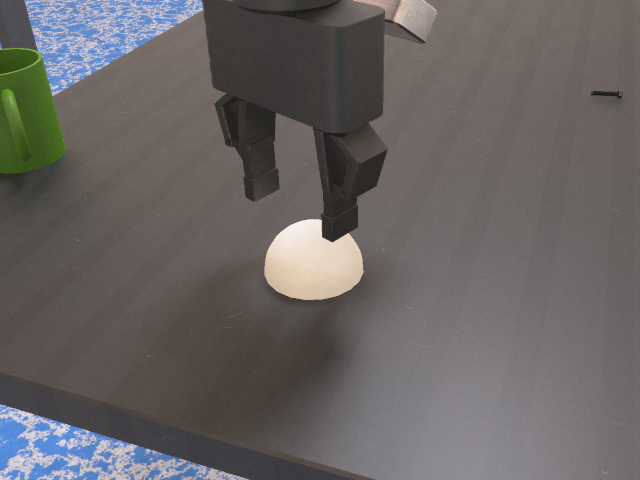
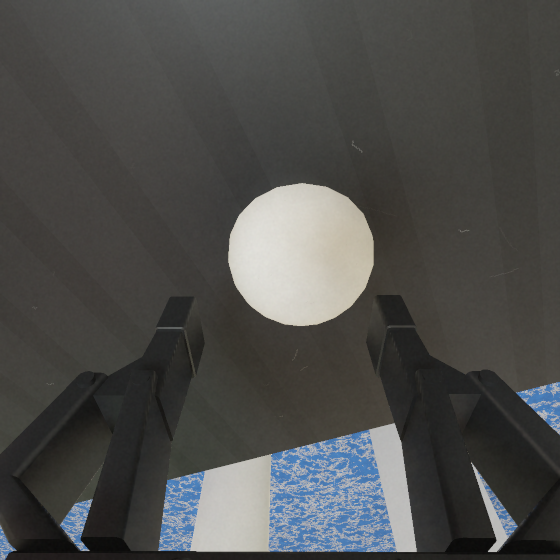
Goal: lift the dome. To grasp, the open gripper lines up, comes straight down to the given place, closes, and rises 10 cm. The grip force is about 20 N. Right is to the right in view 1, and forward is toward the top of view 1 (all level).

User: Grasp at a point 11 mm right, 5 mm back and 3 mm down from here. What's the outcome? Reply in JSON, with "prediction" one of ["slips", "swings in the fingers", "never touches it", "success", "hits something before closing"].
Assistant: {"prediction": "never touches it"}
